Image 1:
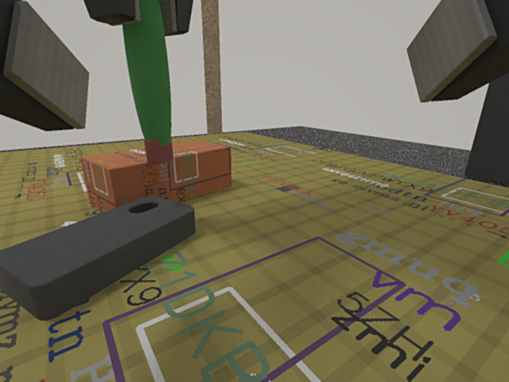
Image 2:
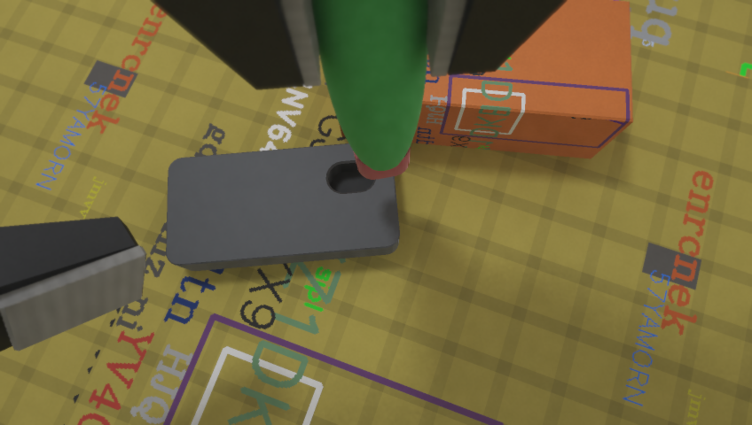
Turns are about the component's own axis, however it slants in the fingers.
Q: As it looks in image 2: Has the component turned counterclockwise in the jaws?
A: Yes
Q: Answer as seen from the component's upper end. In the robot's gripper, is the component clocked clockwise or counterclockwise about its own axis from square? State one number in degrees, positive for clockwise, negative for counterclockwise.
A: -5
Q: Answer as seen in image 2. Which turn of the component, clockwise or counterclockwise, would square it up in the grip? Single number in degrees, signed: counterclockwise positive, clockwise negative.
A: -5
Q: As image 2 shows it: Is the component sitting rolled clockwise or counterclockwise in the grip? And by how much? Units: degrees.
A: Counterclockwise, 5°
